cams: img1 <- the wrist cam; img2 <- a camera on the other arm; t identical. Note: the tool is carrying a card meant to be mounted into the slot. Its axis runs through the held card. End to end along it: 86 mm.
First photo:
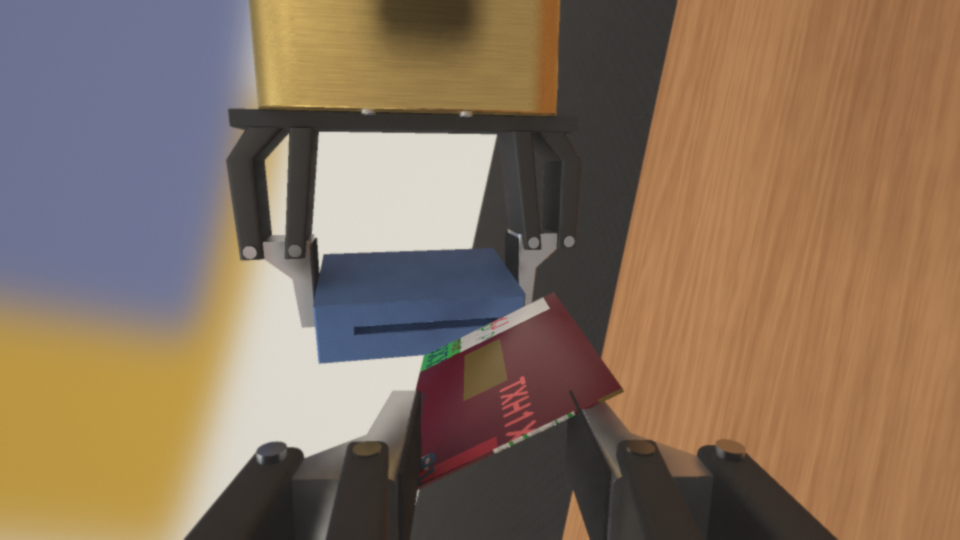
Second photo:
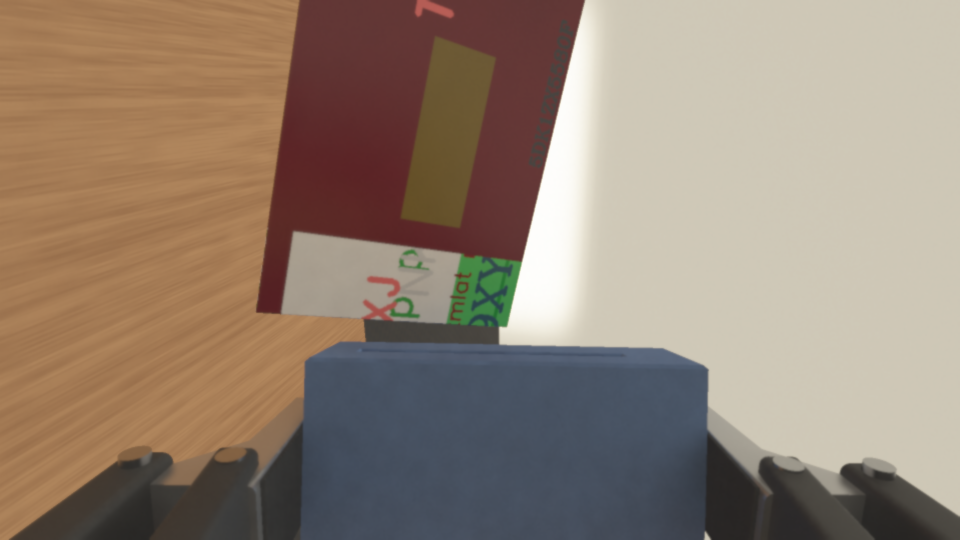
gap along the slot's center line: 7 mm
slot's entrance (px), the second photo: (492, 352)
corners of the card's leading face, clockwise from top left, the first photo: (427, 354), (550, 293), (551, 295), (428, 356)
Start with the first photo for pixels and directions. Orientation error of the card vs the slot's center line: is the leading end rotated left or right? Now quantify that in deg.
right, 7°
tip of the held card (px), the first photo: (488, 325)
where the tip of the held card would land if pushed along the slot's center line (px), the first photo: (484, 317)
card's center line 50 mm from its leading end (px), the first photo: (495, 378)
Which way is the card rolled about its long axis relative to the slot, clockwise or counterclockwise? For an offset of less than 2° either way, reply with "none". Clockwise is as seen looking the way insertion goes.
counterclockwise
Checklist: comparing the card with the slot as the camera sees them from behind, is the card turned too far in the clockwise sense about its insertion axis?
No
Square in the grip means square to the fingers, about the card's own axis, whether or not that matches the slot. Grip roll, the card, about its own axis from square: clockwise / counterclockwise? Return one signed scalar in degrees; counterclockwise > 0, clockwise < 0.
27
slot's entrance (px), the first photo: (431, 326)
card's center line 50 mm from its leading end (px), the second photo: (444, 74)
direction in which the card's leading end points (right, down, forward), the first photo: [-0.04, -0.19, 0.98]
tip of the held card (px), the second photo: (396, 320)
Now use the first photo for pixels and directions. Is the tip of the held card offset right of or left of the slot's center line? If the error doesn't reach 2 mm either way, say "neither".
right
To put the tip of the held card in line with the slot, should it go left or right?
left
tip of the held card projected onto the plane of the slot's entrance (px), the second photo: (395, 352)
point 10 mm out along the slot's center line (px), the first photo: (435, 339)
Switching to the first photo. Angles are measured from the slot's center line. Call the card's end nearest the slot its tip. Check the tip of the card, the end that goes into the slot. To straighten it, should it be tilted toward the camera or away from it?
Toward the camera
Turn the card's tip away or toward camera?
toward
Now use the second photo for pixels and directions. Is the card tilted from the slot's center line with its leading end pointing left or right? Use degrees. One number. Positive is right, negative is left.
-10
